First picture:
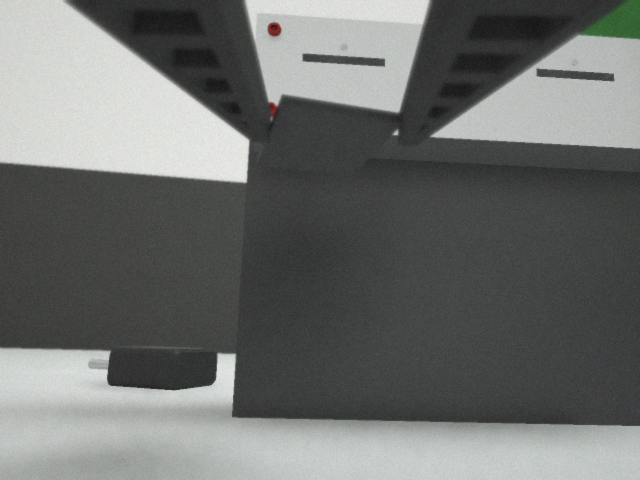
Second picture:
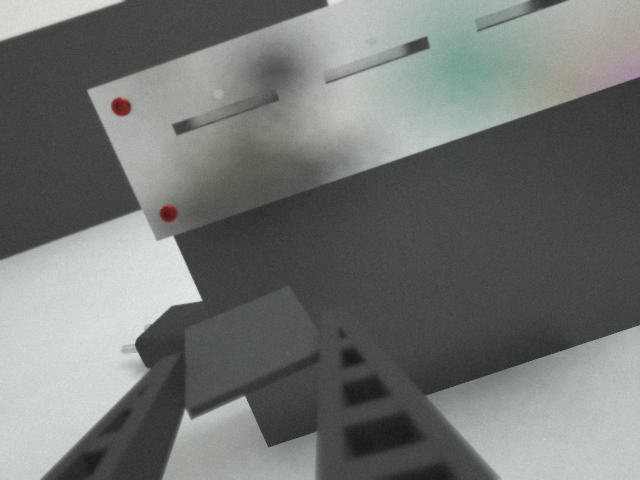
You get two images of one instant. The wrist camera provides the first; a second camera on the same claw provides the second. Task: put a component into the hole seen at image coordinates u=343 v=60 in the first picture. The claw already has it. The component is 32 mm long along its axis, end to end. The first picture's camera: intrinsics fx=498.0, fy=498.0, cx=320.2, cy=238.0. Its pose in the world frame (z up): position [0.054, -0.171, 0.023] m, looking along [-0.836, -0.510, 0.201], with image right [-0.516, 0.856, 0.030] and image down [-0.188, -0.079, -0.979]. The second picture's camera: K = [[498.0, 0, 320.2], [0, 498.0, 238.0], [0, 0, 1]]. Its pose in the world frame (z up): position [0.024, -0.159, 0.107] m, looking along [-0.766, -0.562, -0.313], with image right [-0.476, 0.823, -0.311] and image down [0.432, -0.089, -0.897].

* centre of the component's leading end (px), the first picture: (305, 166)
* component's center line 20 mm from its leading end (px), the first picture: (327, 134)
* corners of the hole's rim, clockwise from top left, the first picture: (302, 53), (384, 58), (384, 66), (302, 61)
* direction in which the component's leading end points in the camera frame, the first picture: [-0.26, 0.20, 0.94]
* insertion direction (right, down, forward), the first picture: [-0.07, 0.20, 0.98]
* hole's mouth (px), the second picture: (225, 112)
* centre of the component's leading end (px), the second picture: (239, 310)
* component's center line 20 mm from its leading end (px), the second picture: (251, 350)
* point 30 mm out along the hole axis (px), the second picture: (207, 123)
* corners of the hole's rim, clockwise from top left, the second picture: (171, 124), (275, 88), (279, 100), (176, 135)
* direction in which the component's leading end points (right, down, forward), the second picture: [-0.26, -0.22, 0.94]
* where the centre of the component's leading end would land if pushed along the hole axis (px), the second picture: (244, 281)
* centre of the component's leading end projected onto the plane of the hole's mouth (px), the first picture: (303, 186)

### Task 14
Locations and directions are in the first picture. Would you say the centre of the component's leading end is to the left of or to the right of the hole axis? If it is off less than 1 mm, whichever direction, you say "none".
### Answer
left

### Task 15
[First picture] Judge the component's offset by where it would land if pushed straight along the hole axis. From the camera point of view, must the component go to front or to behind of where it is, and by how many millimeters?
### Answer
To behind, 40.8 mm

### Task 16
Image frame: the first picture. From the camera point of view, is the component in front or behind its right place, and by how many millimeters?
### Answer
In front, 40.8 mm

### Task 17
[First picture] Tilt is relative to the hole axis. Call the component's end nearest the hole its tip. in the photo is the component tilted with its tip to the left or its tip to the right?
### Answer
left

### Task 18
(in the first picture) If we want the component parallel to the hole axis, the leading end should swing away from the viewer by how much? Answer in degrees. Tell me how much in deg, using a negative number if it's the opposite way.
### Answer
+2.3

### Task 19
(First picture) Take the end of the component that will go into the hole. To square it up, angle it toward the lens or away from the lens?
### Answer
Away from the lens

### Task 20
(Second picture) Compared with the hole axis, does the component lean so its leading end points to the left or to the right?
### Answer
left

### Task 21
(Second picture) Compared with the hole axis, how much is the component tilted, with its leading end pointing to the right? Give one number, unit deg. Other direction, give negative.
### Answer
-10.5

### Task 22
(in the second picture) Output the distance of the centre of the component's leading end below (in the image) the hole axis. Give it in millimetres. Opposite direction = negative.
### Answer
+41.1

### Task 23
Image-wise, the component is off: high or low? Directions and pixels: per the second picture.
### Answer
Low
